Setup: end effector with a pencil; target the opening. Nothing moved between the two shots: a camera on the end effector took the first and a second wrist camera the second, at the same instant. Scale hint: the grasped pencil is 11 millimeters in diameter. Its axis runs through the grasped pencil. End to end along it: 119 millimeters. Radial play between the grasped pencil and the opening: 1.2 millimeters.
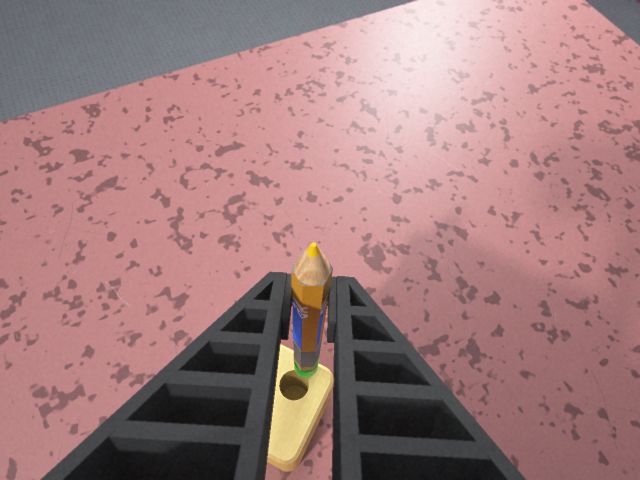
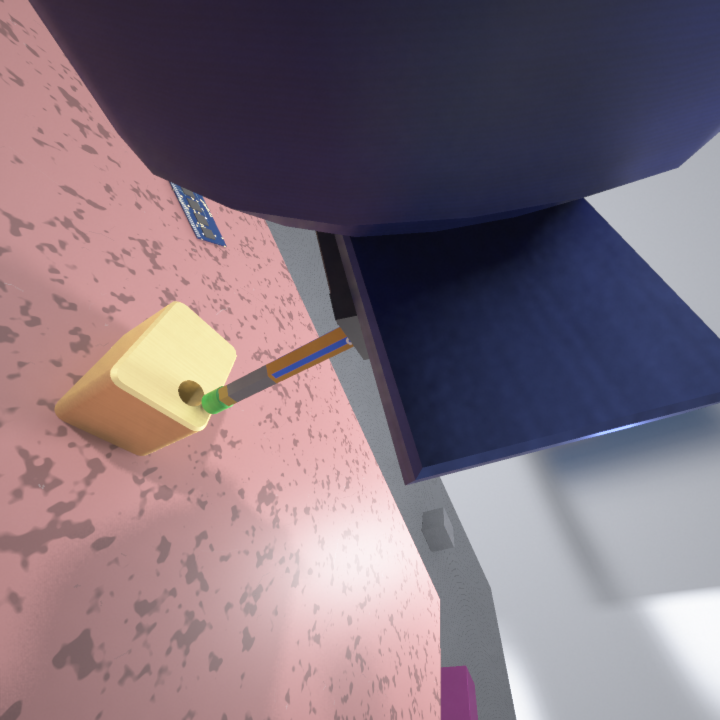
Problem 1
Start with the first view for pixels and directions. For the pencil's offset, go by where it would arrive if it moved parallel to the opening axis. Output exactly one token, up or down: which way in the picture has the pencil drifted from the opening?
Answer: up

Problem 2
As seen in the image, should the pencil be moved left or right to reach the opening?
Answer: Left
